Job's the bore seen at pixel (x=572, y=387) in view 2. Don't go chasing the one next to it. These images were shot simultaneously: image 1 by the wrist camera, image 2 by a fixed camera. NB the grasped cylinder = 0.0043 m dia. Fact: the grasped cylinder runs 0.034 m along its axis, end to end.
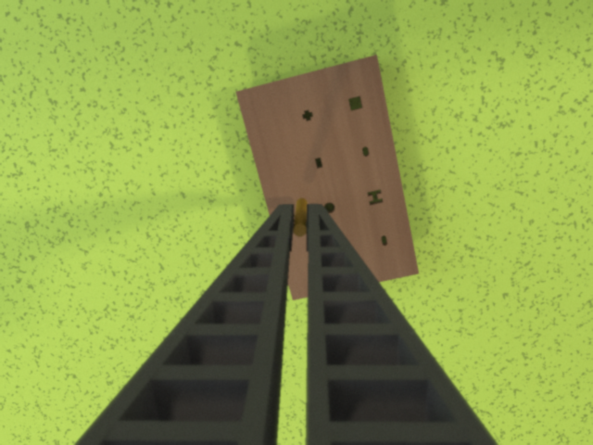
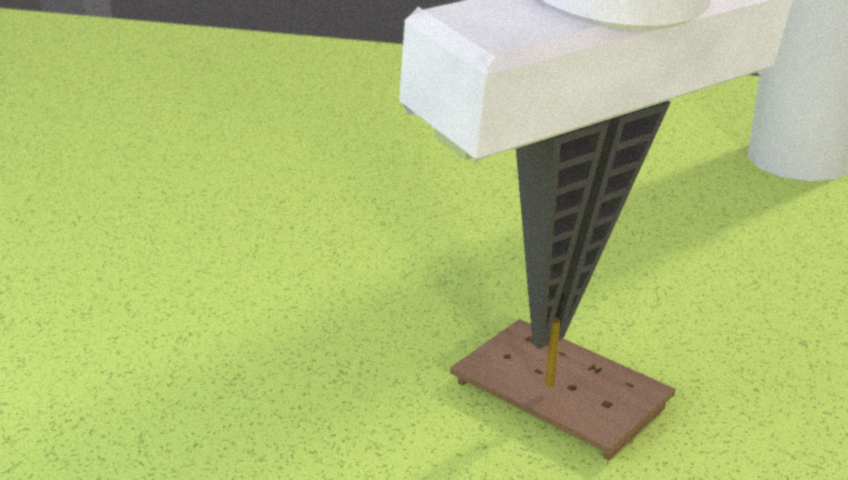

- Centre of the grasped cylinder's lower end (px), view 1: (301, 203)
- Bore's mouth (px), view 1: (329, 207)
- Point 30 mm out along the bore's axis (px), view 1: (331, 230)
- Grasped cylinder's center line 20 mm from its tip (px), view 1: (300, 218)
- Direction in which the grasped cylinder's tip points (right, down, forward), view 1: [0.03, -0.29, 0.96]
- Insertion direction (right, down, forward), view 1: [0.04, -0.28, 0.96]
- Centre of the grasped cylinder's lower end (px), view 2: (550, 384)
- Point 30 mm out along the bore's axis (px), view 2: (576, 331)
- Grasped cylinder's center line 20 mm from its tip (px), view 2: (552, 347)
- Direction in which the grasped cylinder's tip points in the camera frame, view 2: [0.00, 0.87, 0.50]
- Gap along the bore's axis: 5 mm
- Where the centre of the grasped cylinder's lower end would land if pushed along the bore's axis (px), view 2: (549, 393)
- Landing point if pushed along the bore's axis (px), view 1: (302, 200)
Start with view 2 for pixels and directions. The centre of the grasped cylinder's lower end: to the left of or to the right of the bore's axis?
Left
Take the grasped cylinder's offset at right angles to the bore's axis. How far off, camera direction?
5 mm too close to the camera.
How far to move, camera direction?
5 mm away from the camera.
